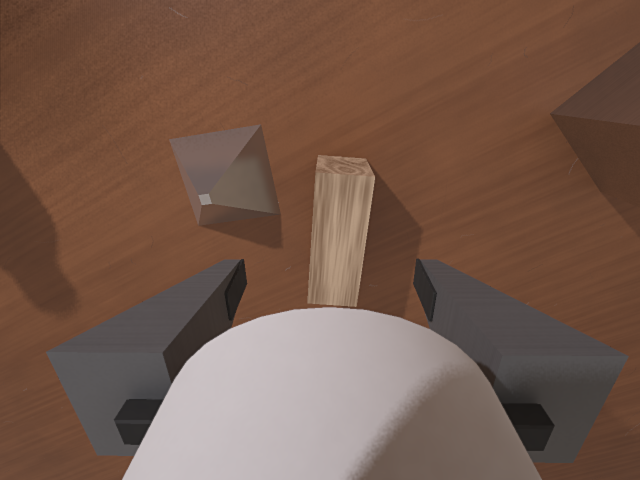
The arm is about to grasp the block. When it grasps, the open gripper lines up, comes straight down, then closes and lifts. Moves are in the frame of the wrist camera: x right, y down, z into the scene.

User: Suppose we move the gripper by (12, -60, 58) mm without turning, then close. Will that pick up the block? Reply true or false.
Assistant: true
